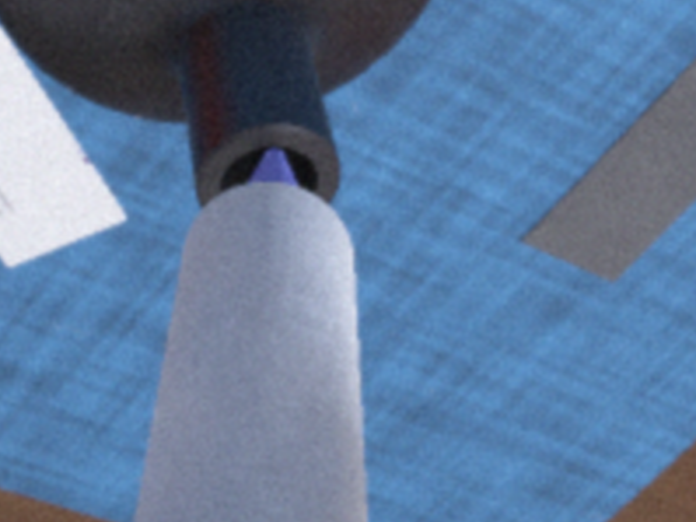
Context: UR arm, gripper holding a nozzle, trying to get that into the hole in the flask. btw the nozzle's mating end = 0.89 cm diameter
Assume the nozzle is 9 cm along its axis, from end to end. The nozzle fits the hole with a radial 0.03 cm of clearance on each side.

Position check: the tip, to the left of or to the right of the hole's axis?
Right
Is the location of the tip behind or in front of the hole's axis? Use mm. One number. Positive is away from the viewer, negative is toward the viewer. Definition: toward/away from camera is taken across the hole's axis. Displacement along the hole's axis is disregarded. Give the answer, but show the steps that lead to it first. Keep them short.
Tip at [274, 158], hole at [269, 184]
Gap along the axis ≈ 1.4 mm
Pushed straight in, it lands at [272, 147]
Its miss has a component of 35.0 px toward the viewer
Scale that way ≈ 7.84 px/mm
Offset = 35.0 / 7.84 = 4.5 mm
Answer: -4.5
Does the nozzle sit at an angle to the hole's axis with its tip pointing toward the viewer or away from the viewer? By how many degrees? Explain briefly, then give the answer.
If it were straight, the nozzle would be seen about 44° from end-on
It's seen about 24° from end-on
Its tail end leans 44 - 24 = 20° toward the viewer, so its tip points away from the viewer
Answer: Away, 20°
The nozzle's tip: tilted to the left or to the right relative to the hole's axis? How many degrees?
Right, 6°
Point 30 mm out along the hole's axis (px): [323, 458]
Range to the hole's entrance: 14.4 cm
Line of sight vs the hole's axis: 45°
